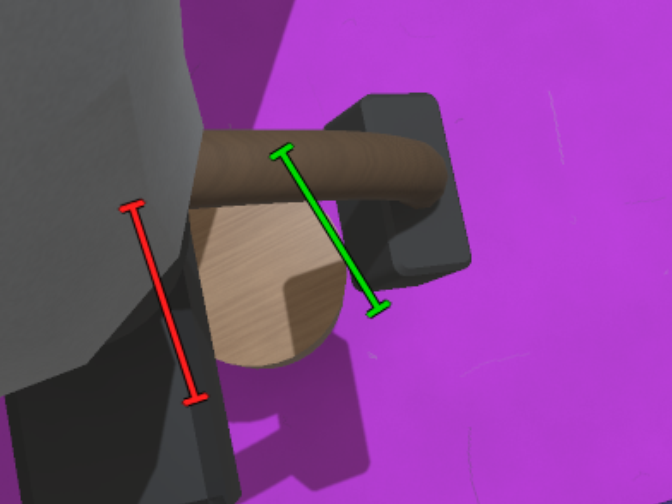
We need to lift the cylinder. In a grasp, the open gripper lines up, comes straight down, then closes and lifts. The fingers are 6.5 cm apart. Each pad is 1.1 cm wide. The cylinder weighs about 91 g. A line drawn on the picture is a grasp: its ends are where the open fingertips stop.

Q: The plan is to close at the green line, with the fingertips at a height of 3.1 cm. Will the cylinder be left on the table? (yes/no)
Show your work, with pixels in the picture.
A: Open fingertips: (281, 151) and (378, 308)
Way in: clear.
The fingers overlap it by 2.0 cm from their tips.
They only catch its edge, so the first finger pushes it aside.
Answer: yes
